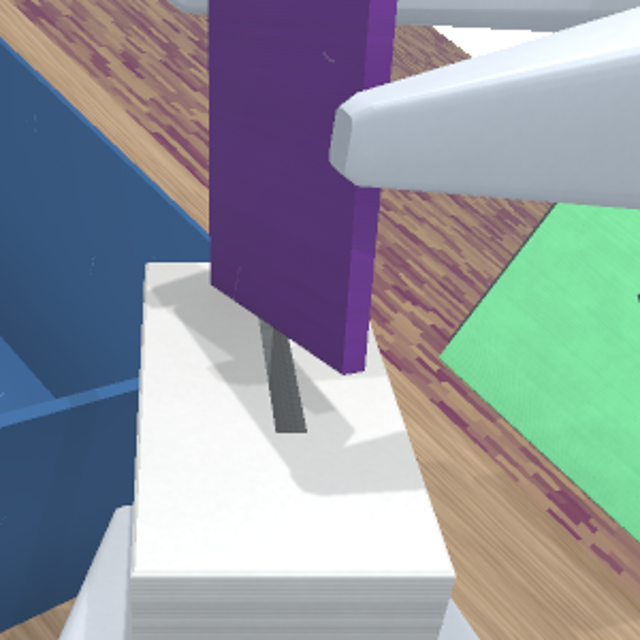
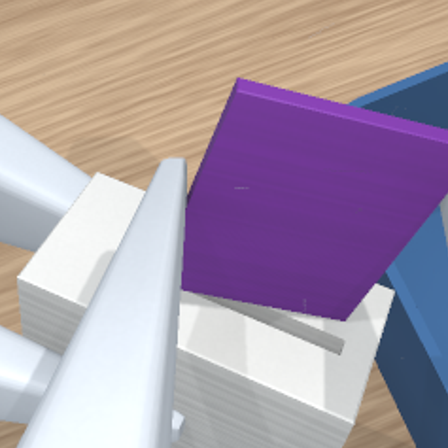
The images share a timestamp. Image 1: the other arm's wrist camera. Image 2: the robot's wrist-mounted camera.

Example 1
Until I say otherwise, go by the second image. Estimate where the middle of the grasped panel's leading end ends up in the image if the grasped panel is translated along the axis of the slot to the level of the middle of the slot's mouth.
[248, 307]
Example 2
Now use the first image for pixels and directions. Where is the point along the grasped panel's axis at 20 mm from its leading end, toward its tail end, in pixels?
[284, 125]
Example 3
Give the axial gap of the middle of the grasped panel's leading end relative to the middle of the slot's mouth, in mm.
2.9
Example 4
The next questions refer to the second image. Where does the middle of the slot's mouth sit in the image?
[247, 308]
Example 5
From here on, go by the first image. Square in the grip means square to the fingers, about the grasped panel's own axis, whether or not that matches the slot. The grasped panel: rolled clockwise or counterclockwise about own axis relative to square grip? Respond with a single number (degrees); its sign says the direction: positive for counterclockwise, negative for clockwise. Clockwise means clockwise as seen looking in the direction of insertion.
-1
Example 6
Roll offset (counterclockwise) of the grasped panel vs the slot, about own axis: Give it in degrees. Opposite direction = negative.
21
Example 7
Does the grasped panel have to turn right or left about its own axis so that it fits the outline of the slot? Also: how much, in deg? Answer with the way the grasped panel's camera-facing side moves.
21° left
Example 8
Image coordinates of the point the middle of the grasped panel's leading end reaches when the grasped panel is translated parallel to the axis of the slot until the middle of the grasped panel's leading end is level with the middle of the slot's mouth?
[275, 346]
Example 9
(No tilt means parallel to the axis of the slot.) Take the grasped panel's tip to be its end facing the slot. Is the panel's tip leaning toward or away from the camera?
It's leaning toward the camera.
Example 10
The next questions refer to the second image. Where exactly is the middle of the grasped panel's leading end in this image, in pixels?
[251, 297]
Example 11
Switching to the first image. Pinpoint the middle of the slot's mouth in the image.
[276, 346]
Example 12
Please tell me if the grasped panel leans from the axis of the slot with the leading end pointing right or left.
right
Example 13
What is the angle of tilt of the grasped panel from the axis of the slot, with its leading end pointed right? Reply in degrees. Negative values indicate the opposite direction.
3
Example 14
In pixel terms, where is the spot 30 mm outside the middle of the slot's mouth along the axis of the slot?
[302, 51]
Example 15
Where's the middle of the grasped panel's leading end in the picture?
[277, 323]
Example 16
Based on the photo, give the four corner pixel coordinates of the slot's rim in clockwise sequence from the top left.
[252, 279], [277, 279], [307, 432], [275, 432]
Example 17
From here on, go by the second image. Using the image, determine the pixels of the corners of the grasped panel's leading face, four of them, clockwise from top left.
[154, 272], [343, 309], [344, 322], [152, 285]
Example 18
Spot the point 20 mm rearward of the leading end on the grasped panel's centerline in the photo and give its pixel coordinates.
[295, 224]
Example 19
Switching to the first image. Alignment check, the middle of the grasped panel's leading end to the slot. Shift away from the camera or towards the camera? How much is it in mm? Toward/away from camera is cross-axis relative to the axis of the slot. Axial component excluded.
0.1 mm towards
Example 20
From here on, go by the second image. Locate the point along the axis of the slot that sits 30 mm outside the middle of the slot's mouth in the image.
[280, 183]
